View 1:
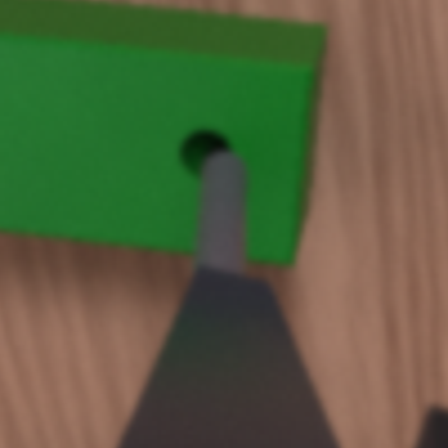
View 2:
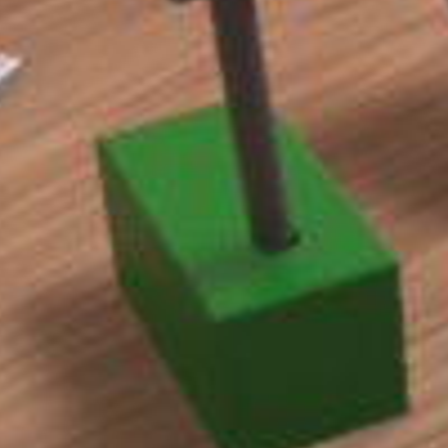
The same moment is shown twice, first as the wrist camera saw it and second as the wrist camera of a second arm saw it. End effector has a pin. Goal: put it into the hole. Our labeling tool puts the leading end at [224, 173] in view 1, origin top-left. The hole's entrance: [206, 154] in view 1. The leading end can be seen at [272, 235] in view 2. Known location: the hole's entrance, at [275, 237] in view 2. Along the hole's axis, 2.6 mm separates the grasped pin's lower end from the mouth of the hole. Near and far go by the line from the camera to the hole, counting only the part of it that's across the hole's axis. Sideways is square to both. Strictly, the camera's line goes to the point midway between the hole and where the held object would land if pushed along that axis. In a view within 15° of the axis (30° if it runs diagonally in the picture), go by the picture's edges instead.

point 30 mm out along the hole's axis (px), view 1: [166, 233]
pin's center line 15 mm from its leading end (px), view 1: [221, 224]
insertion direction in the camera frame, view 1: [0.10, -0.34, 0.94]
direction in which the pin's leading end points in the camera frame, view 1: [0.00, -0.43, 0.90]
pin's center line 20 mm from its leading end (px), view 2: [250, 114]
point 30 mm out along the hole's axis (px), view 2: [254, 35]
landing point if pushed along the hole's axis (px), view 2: [273, 251]
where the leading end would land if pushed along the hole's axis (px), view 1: [227, 167]
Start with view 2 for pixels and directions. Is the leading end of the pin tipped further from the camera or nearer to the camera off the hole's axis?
further
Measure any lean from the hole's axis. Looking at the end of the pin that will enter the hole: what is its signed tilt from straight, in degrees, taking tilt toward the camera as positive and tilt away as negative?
-7.7°
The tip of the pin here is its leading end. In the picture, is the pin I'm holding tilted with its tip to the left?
No
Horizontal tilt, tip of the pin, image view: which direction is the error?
Right
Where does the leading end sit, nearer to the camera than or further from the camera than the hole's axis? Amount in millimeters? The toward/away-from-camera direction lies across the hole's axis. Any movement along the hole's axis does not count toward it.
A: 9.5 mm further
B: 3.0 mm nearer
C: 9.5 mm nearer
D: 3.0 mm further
B
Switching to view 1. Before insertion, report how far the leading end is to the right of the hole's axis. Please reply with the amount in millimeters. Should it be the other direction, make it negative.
+3.0
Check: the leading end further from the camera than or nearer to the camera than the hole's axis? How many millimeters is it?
0.3 mm further
